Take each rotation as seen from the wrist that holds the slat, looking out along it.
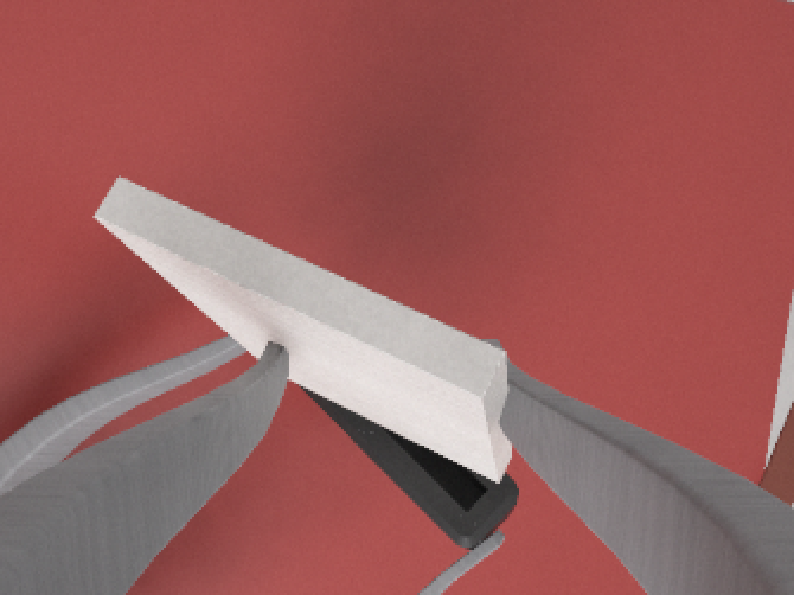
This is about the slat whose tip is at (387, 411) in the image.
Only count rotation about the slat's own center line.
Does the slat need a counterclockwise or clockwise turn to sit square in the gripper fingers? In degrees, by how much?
Counterclockwise, 28°
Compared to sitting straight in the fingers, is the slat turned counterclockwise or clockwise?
Clockwise
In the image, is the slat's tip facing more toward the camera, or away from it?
Away
